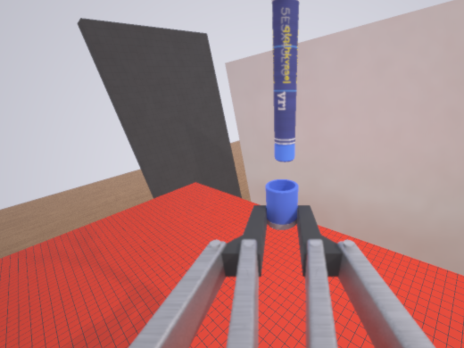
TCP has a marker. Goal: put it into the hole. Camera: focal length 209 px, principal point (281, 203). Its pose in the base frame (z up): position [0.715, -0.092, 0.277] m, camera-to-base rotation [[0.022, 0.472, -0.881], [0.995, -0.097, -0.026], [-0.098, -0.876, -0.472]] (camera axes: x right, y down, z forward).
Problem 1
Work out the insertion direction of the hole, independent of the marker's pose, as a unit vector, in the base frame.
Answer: [-0.01, -0.10, -1.00]

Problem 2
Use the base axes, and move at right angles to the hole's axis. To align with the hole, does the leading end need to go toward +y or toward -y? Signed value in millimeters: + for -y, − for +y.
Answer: 1.5

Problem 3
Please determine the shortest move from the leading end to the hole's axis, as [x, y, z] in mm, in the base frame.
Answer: [0.6, -1.5, 0.1]

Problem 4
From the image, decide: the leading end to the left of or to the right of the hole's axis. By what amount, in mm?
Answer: 1.5 mm right

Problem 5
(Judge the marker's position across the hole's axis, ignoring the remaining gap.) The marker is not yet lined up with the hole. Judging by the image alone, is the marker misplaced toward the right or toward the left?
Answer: Toward the right

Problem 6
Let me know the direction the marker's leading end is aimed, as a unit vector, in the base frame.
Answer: [-0.01, -0.10, -1.00]

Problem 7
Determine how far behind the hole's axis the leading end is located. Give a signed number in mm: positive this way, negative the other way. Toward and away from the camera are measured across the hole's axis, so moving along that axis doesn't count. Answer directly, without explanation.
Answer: 0.7

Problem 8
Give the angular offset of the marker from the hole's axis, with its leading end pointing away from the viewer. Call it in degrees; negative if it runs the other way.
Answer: 0

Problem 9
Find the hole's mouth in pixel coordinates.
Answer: (281, 185)

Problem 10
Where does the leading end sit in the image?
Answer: (284, 159)

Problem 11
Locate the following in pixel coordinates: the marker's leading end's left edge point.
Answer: (276, 159)

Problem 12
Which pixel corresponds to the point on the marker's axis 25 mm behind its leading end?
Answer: (284, 112)

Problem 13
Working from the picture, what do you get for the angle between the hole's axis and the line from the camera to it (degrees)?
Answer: 66

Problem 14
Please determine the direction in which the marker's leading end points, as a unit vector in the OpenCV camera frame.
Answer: [0.00, 0.88, 0.48]

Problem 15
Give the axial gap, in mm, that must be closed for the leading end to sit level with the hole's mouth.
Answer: 15.6 mm

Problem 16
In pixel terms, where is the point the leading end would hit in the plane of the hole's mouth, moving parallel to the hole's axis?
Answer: (284, 184)

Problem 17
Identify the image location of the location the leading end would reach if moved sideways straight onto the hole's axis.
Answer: (281, 160)
